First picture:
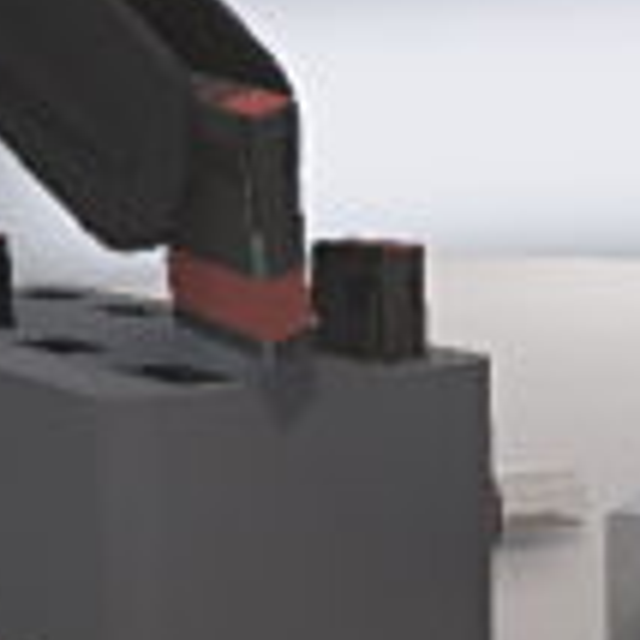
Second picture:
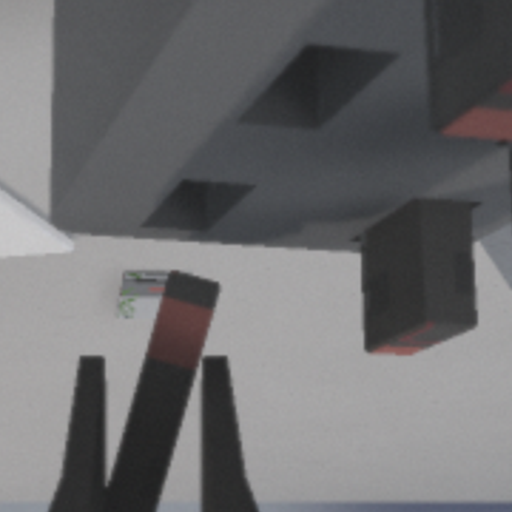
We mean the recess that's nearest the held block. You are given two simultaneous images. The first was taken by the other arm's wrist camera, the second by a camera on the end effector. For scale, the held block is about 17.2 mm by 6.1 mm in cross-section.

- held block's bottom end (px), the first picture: [242, 337]
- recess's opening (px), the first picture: [176, 374]
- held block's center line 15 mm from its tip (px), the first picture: [229, 216]
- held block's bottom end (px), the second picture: [196, 276]
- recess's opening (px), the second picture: [195, 207]
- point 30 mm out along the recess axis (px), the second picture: [197, 478]
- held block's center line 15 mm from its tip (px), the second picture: [161, 398]
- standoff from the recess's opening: 5.1 mm
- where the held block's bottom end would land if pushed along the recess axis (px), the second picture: [195, 234]
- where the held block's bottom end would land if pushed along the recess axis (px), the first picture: [244, 382]

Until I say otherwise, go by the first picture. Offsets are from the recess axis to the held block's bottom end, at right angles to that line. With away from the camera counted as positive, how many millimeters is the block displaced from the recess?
-8.9 mm

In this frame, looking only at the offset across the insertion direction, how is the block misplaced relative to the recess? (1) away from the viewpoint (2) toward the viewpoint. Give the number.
2

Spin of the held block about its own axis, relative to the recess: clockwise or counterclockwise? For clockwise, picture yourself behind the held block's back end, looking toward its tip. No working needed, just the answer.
counterclockwise

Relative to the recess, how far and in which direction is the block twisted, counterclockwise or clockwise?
It's twisted 14° counterclockwise.

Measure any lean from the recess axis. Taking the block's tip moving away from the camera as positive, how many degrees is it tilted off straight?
20°

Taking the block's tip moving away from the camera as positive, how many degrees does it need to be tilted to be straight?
-20°

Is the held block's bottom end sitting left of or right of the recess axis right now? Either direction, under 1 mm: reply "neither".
right

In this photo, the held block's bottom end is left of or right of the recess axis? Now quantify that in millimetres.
7.9 mm right

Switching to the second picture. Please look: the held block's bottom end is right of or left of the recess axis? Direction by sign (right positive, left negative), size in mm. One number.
0.0

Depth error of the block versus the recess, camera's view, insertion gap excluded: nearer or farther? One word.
farther

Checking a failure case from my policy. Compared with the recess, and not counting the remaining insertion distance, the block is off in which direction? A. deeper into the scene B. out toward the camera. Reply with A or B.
A
